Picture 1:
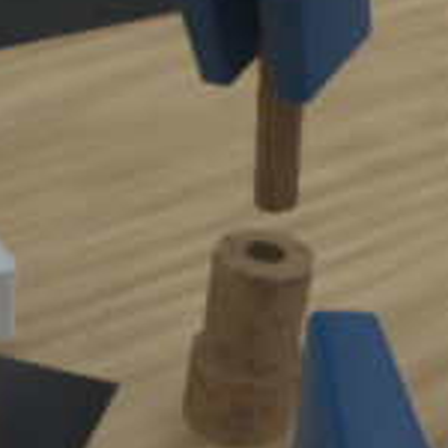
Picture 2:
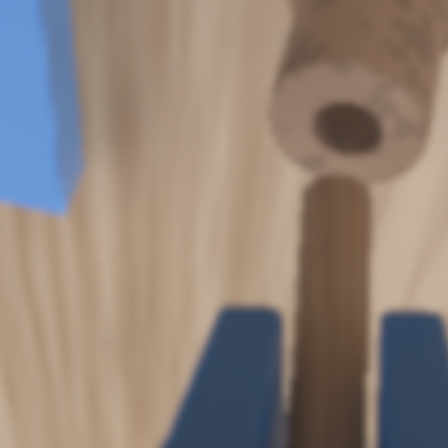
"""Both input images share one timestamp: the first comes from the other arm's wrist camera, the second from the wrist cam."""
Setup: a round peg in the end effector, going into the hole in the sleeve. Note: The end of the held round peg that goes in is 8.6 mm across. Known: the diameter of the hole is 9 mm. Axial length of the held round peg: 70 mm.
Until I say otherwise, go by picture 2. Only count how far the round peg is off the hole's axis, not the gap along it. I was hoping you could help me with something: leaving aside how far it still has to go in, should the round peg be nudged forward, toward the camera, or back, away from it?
forward
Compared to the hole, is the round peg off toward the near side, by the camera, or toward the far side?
Toward the far side, 1 mm.
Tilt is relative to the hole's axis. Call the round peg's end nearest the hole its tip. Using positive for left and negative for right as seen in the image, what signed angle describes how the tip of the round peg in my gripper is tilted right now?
7°
